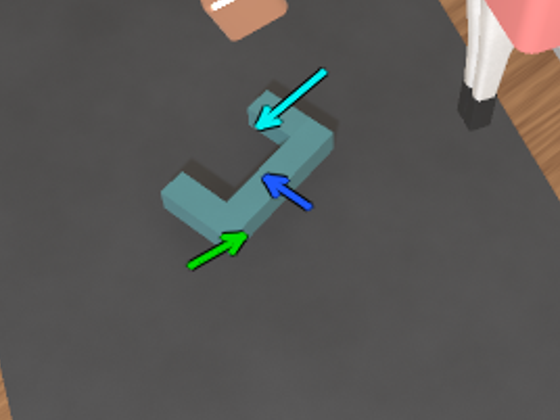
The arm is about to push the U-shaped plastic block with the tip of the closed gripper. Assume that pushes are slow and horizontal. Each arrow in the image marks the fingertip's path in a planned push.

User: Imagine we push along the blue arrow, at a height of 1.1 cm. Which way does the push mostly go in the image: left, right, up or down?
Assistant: left

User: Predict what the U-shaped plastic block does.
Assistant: It slides along with almost no turn.
